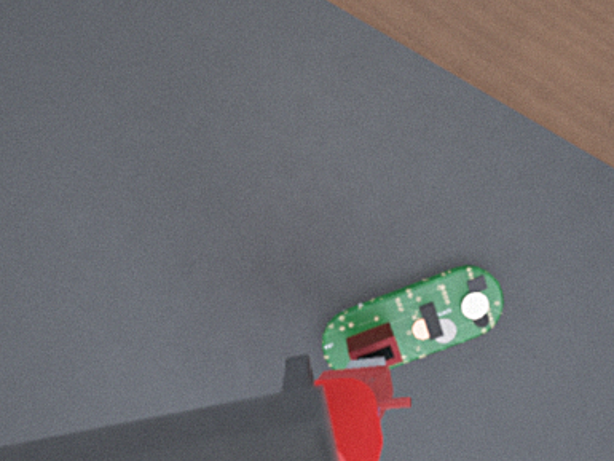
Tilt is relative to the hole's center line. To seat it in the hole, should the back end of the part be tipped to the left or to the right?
right
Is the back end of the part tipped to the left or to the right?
left
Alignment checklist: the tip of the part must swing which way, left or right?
left
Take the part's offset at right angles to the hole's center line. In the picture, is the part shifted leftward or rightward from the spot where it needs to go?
It's shifted leftward.
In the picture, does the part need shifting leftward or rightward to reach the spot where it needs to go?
It needs shifting rightward.
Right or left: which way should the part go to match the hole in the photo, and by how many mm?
Right, 2.4 mm
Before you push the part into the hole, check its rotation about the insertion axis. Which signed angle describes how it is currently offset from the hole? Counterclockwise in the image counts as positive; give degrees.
-9.8°
